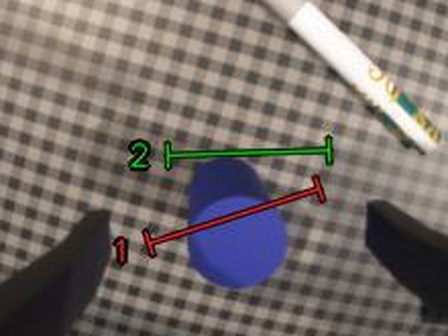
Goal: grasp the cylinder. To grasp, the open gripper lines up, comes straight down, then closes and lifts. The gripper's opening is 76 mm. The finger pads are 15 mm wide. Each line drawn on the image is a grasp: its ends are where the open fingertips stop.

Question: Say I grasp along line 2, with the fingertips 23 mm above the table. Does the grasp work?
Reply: No.
